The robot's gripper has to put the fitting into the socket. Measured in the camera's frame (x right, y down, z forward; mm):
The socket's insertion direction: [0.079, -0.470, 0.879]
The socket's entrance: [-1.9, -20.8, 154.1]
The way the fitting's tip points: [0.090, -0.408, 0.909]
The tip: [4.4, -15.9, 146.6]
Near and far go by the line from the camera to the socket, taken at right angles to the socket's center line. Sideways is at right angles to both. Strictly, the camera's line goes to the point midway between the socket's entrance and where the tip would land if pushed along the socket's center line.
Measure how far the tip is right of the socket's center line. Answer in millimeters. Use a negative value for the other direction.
7.0
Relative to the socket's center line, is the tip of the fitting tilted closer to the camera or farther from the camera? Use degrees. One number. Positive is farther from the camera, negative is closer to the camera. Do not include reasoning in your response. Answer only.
4
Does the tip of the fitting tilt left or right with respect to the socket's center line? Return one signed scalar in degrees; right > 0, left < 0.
1
